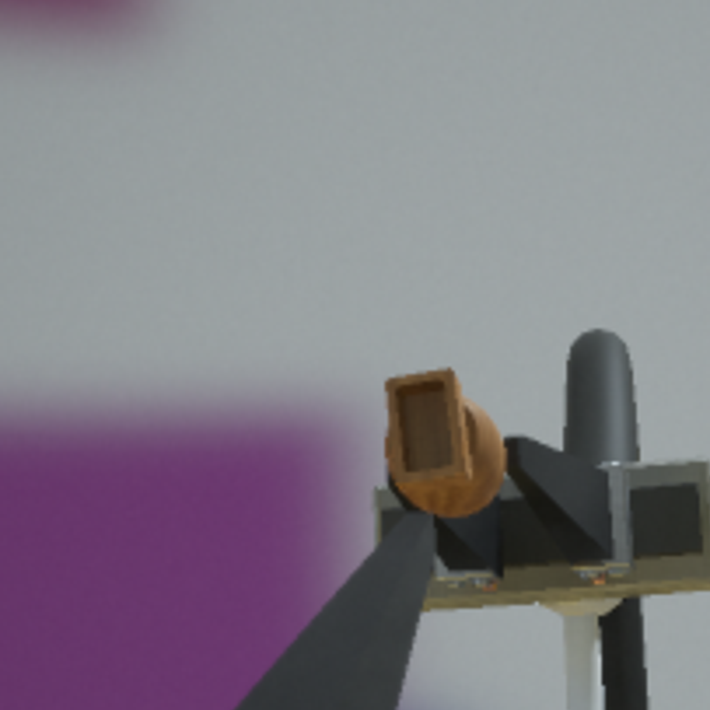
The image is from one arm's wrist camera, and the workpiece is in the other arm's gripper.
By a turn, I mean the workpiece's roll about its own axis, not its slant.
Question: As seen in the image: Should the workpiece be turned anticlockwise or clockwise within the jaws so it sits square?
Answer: clockwise
